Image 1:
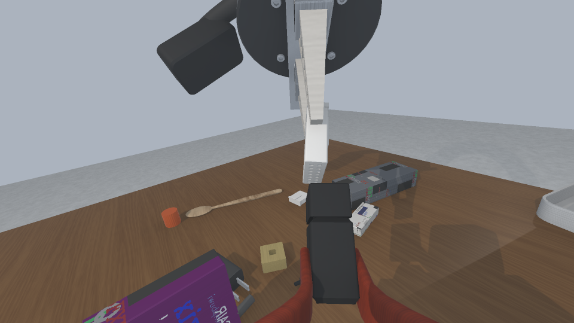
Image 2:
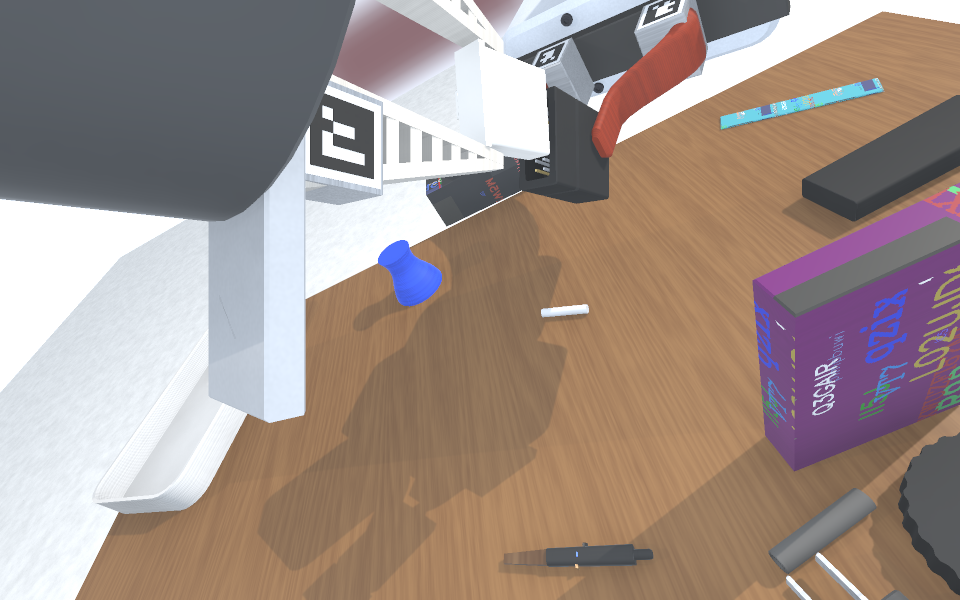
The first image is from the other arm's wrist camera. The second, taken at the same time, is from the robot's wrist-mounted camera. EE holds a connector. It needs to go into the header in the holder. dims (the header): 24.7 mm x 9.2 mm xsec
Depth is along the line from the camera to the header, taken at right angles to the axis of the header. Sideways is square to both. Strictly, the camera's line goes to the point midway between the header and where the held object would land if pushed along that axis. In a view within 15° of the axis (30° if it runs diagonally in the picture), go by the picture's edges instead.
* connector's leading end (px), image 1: (313, 174)
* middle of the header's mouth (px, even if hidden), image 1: (324, 192)
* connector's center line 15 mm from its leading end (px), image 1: (314, 143)
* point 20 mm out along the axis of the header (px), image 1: (322, 149)
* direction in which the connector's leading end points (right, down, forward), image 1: [-0.09, 0.90, -0.42]
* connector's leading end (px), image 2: (536, 116)
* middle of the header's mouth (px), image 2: (536, 139)
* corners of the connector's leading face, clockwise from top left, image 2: (522, 79), (545, 69), (550, 154), (528, 160)
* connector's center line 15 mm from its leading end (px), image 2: (502, 106)
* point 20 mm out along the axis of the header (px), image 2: (495, 123)
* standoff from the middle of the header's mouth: 6.6 mm
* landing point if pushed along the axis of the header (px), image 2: (548, 122)
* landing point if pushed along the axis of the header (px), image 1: (314, 189)
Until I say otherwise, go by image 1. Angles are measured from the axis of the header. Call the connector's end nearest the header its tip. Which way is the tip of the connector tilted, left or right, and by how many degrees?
Left, 4 degrees
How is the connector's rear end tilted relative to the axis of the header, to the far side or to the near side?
far side
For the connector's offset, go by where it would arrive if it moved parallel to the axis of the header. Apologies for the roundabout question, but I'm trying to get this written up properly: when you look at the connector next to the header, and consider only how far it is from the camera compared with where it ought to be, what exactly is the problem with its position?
It's too close to the camera
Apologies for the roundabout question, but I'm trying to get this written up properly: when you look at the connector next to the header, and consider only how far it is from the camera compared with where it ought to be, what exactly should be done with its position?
Move it farther from the camera
